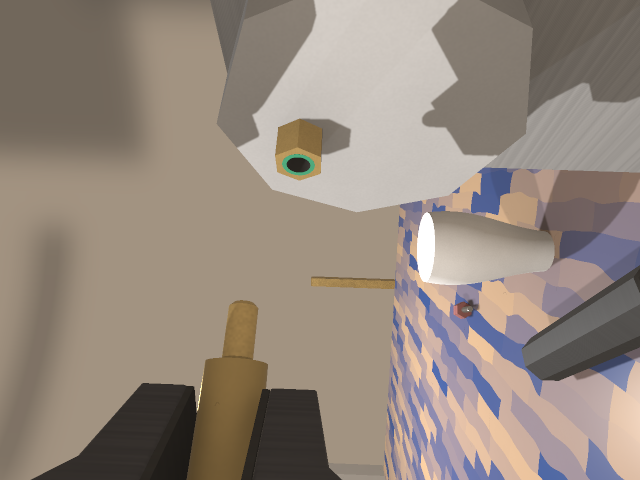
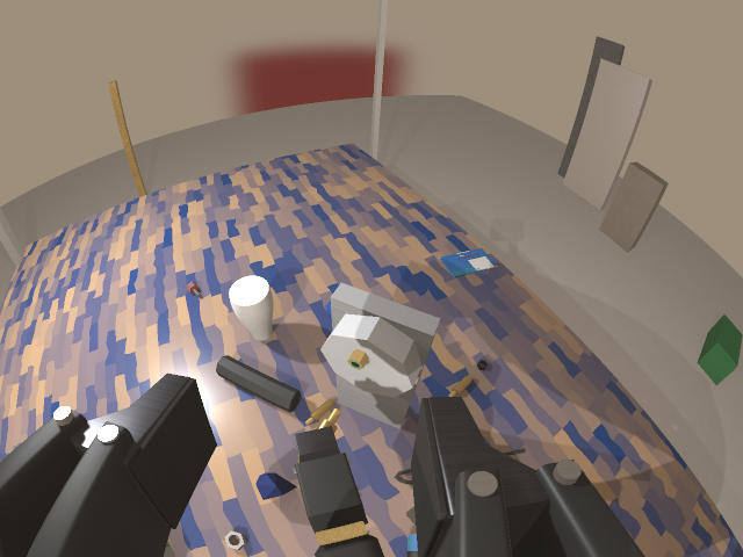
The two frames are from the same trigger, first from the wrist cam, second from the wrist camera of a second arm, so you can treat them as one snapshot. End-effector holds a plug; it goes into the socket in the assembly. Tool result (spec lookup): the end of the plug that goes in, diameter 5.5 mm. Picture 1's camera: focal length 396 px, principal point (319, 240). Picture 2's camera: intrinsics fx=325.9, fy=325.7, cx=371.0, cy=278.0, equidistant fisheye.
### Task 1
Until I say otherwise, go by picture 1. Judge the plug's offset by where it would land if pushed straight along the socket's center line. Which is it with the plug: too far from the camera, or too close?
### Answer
Too close to the camera, 5.9 mm.

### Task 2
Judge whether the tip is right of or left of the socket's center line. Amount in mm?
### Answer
Left, 8.5 mm

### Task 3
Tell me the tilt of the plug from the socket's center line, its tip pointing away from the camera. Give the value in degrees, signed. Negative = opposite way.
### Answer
-2

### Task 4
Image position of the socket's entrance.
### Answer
(298, 165)

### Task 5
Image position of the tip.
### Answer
(244, 303)

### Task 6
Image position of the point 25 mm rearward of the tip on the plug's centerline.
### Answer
(226, 453)

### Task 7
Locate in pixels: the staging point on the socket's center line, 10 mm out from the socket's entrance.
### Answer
(295, 197)

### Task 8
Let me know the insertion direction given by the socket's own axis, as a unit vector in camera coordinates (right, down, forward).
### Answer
[0.04, -0.88, 0.48]

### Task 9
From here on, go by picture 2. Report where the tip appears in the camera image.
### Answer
(338, 409)

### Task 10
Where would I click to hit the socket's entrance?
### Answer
(355, 364)

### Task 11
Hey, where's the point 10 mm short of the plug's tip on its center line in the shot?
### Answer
(330, 422)

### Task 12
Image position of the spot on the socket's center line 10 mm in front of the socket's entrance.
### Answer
(349, 375)

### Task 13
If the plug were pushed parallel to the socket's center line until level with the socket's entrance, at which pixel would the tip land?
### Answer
(364, 363)

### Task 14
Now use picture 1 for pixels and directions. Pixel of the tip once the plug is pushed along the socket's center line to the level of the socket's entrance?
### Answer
(265, 144)

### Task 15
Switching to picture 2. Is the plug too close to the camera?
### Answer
Yes.

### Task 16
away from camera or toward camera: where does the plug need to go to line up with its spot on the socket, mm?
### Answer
away from camera, 9.0 mm
